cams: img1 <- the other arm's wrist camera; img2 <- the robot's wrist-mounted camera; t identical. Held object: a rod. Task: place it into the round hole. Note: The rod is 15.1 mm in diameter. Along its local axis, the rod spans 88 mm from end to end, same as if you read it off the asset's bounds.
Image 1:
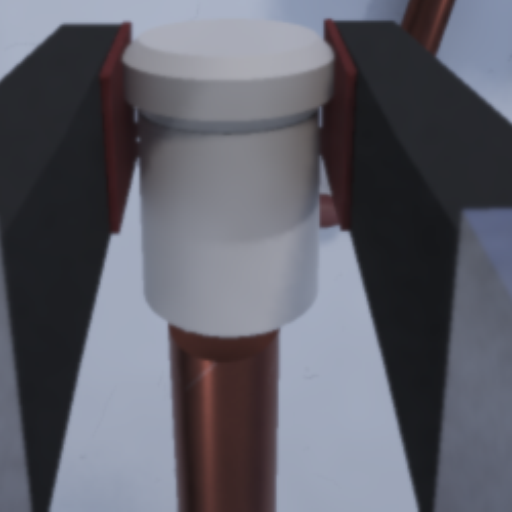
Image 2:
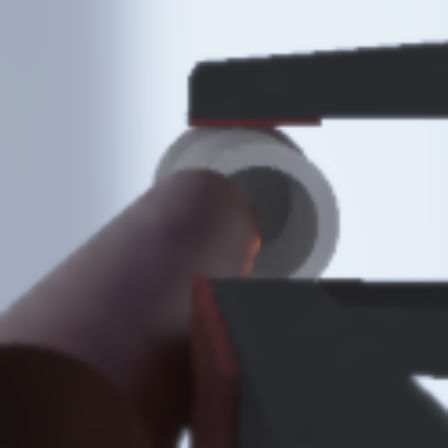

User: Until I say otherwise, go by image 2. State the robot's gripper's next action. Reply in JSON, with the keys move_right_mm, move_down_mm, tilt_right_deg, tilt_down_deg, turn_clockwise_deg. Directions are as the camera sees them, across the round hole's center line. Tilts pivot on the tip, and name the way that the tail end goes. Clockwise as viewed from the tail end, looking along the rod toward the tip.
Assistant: {"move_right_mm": 8.6, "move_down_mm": 1.0, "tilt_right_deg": 11, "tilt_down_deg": 0, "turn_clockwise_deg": 0}
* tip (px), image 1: (223, 317)
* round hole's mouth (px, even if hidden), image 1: (231, 286)
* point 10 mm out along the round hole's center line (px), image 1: (231, 360)
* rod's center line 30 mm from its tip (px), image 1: (226, 473)
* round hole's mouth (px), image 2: (258, 226)
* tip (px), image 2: (196, 231)
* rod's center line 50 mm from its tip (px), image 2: (130, 323)
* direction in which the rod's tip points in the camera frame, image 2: [0.19, -0.19, 0.96]
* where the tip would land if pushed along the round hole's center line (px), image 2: (189, 219)
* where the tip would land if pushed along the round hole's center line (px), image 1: (223, 251)
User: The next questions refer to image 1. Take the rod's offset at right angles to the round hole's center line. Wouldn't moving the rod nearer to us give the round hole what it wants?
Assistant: Yes
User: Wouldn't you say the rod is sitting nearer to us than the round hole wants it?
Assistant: No
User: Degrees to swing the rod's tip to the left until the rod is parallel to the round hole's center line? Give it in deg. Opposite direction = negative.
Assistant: 0.0
